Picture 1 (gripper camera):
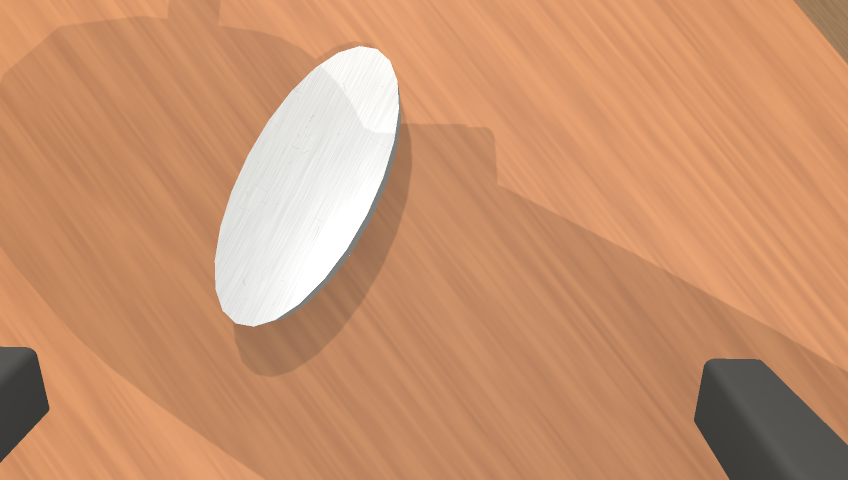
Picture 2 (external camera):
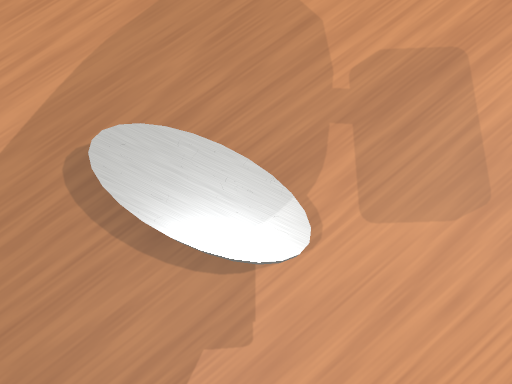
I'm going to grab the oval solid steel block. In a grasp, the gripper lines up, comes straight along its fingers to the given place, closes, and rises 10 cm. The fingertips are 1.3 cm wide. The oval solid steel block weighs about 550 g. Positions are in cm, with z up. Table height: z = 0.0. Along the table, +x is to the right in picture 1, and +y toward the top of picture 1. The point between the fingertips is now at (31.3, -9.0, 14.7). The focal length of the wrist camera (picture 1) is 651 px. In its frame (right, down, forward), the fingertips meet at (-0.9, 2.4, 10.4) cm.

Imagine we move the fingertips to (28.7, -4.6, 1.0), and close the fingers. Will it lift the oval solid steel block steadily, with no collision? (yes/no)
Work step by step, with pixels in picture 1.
Open fingertips: (198, 208) and (477, 212)
Their height above the table: 1.0 cm
Way in: clear.
The fingers overlap it by 1.0 cm from their tips.
Width at the pads: 5.2 cm
Once gripped, the pads press on it about 10° from head-on.
Weight: about 550 g
Center of mass: (311, 187)
The pads can hold that.
Answer: yes
